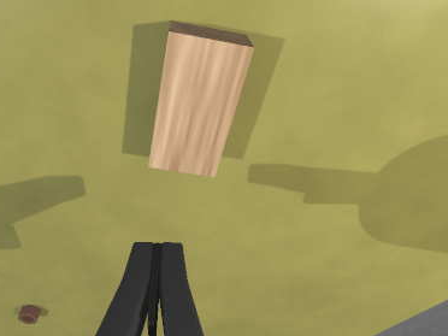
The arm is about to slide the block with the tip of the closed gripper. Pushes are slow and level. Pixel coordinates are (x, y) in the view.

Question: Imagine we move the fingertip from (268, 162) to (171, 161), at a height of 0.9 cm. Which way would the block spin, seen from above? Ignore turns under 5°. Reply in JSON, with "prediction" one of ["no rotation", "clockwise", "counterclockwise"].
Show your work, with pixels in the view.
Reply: In the view, it goes mostly left.
The center of mass is at (194, 104).
The push's line passes below the center of mass.
Pushing left, below the center of mass, turns it clockwise.
Answer: {"prediction": "clockwise"}
